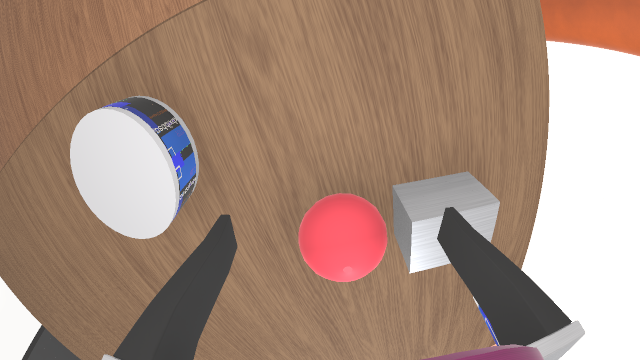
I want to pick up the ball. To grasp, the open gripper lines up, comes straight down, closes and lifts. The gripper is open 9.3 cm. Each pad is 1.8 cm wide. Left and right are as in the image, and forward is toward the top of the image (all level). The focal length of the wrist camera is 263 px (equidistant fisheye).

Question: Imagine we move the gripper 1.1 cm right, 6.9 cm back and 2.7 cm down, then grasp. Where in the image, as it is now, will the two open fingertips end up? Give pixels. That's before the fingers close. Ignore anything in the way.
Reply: [279, 286] and [414, 278]

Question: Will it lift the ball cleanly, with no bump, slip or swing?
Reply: No.
